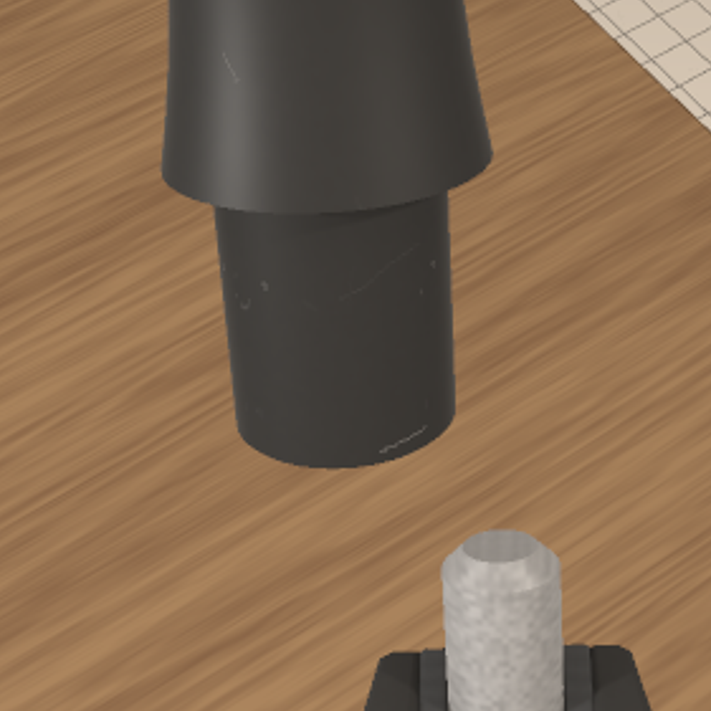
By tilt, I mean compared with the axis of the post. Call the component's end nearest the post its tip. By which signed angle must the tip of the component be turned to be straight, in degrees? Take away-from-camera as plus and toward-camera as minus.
-8°
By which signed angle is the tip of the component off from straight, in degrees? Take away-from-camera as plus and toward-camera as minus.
+8°
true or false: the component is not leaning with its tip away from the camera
false
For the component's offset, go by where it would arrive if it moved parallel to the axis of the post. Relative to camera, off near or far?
Near
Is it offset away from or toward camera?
Toward
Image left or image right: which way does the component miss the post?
Image left
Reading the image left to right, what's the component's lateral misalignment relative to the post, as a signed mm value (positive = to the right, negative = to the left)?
-10.5 mm
